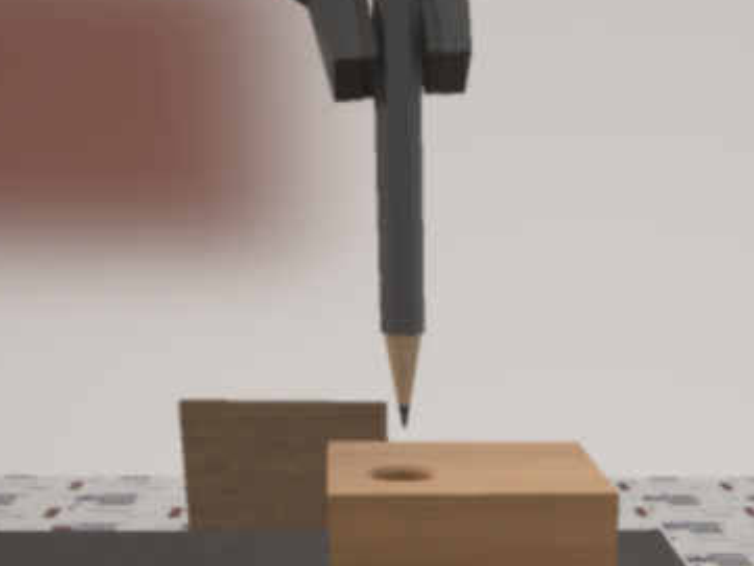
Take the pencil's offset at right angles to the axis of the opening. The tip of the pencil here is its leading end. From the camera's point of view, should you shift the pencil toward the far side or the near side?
The far side
